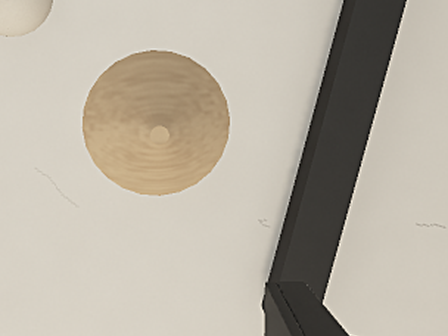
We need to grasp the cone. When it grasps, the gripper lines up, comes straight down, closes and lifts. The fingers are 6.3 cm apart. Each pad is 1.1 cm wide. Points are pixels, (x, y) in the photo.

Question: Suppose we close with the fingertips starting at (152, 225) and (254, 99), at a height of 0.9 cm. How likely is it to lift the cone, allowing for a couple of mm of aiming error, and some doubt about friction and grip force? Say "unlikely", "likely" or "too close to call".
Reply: unlikely
